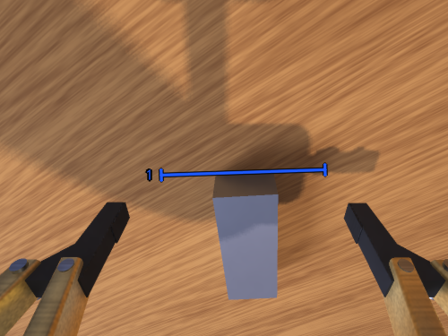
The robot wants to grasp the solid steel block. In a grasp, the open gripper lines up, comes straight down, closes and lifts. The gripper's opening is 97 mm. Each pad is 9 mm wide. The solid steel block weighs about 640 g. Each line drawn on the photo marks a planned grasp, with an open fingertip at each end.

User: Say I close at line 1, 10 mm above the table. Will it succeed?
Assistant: No
